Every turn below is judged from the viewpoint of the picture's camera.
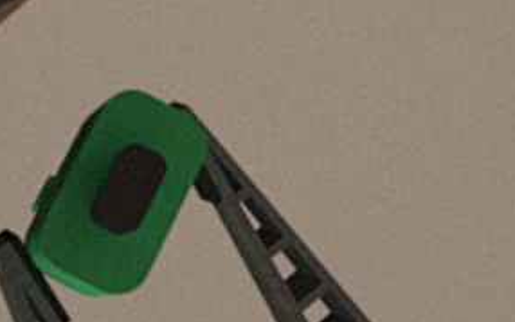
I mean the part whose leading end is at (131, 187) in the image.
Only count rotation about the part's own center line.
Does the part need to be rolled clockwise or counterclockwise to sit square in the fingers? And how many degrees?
clockwise, 26 degrees
